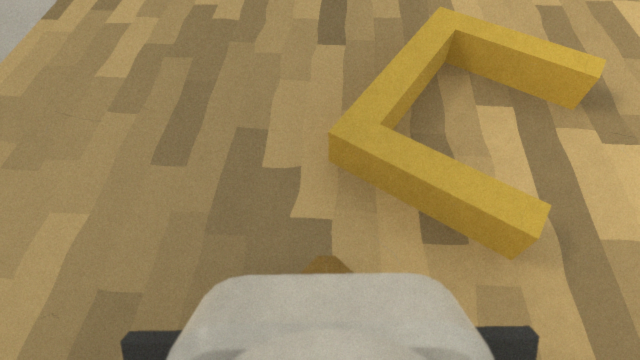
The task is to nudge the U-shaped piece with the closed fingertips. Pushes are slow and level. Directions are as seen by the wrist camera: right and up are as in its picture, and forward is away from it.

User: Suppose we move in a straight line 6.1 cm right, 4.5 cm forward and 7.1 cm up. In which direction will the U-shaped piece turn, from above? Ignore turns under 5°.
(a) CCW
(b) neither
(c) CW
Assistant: b

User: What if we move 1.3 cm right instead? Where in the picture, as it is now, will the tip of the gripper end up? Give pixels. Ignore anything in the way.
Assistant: (355, 267)

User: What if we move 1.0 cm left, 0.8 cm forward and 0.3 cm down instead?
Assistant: (306, 269)
